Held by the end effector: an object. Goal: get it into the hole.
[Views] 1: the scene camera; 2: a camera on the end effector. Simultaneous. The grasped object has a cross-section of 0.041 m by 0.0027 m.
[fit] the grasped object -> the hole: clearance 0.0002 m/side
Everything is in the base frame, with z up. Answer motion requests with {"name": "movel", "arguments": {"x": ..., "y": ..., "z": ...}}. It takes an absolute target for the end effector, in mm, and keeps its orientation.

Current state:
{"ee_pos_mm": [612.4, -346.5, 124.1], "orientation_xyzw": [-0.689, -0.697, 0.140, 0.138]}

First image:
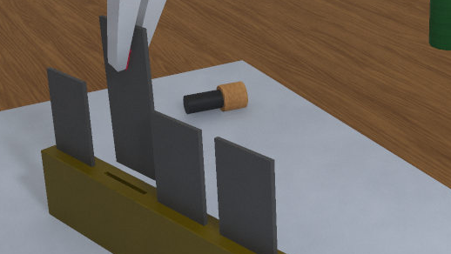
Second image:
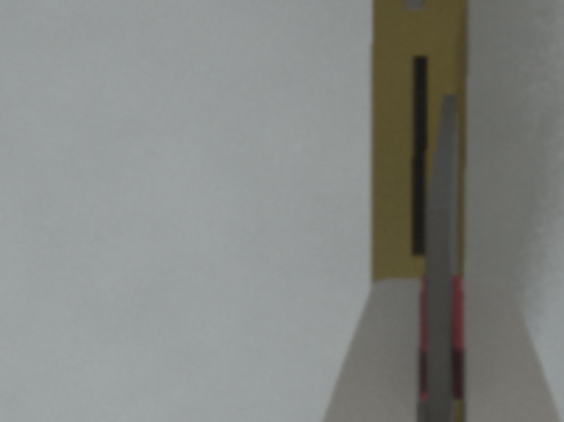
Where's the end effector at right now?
[612.4, -346.5, 124.1]
